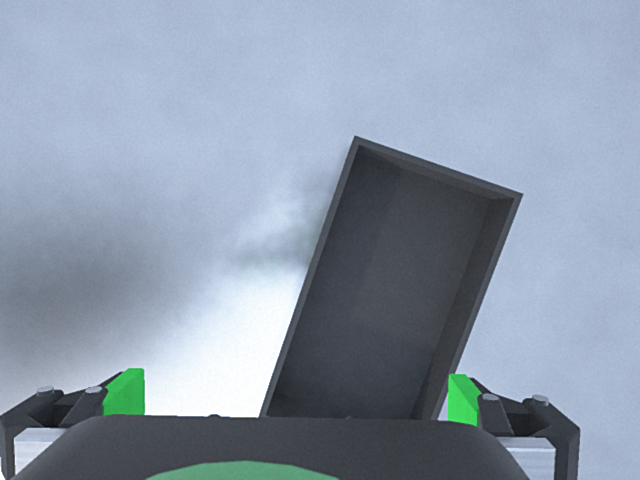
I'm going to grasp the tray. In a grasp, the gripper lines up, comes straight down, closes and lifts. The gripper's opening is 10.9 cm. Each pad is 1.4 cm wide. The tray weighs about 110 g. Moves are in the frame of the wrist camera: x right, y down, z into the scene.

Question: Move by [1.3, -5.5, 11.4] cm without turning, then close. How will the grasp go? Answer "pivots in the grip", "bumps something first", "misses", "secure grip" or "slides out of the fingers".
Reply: secure grip

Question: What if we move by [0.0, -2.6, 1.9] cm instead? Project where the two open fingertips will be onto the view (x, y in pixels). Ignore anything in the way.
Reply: [164, 311] and [433, 315]

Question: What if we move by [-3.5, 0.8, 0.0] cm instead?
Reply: [47, 412] and [348, 418]

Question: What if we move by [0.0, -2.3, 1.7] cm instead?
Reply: [162, 319] and [435, 323]

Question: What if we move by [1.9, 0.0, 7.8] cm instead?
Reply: [239, 340] and [440, 343]

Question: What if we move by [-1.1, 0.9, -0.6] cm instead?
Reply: [106, 422] and [421, 428]

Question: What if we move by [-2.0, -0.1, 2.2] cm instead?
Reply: [120, 370] and [383, 375]

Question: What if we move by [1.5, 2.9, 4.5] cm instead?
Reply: [216, 419] and [450, 424]
